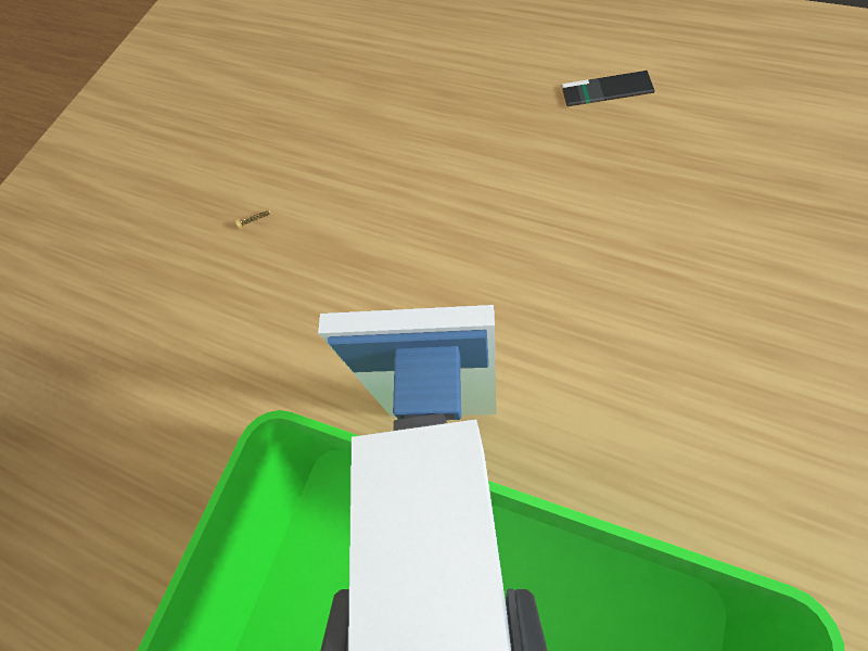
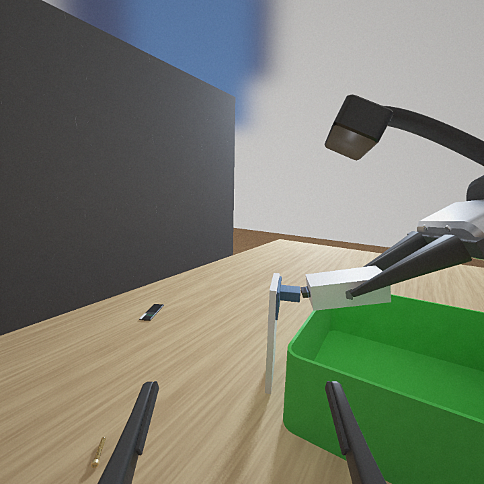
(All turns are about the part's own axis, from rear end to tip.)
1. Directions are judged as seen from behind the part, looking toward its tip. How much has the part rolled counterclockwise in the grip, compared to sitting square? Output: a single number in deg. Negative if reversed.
9

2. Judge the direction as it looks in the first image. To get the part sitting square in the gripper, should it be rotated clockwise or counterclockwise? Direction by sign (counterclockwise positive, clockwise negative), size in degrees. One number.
-9

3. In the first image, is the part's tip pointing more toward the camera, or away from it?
Away

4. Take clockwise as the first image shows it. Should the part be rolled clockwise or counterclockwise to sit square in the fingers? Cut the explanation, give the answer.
Clockwise

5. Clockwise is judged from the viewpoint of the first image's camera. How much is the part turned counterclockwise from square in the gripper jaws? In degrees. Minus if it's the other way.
9
